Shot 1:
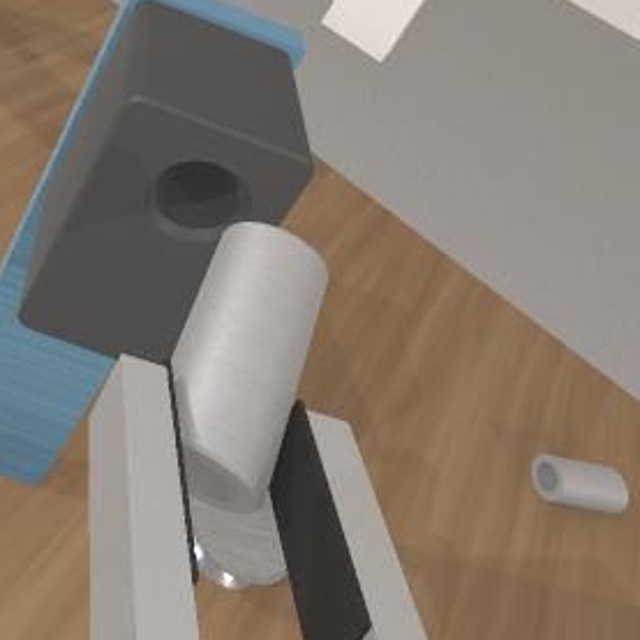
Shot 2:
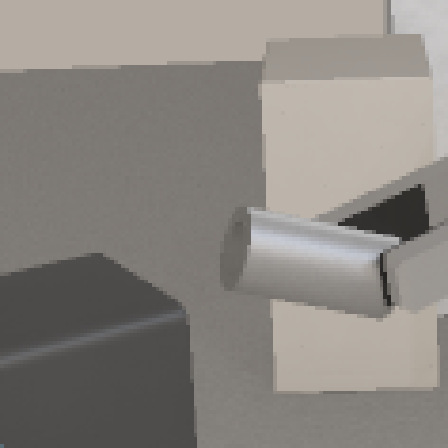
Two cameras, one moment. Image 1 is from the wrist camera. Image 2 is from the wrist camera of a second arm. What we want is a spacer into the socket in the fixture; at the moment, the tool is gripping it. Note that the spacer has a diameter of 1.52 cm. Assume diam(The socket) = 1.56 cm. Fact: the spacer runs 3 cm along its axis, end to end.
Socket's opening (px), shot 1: (197, 201)
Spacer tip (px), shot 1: (273, 258)
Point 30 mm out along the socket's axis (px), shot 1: (200, 353)
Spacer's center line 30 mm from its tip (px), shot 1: (197, 475)
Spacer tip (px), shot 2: (235, 248)
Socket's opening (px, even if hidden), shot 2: (141, 360)
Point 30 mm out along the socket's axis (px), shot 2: (291, 319)
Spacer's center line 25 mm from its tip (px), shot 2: (363, 273)
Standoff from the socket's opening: 22 mm
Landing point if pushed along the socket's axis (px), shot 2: (121, 275)
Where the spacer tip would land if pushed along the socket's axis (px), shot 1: (260, 155)
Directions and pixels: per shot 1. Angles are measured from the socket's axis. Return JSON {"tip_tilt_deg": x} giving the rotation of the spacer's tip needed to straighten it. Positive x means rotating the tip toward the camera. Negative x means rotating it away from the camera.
{"tip_tilt_deg": -11}
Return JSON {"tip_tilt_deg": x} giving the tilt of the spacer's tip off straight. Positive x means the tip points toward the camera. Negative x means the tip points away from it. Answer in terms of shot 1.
{"tip_tilt_deg": 11}
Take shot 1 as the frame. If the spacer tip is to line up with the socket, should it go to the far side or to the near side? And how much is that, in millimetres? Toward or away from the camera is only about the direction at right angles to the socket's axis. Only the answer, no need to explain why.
Far side, 10 mm
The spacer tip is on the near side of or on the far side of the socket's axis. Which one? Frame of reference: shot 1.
Near side
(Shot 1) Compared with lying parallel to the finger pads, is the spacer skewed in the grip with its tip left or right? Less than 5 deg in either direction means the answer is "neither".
Right
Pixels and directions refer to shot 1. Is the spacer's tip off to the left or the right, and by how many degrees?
The right, 22°
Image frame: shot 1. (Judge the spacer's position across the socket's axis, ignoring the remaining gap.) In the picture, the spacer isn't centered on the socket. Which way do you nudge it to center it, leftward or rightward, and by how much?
Leftward, 11 mm
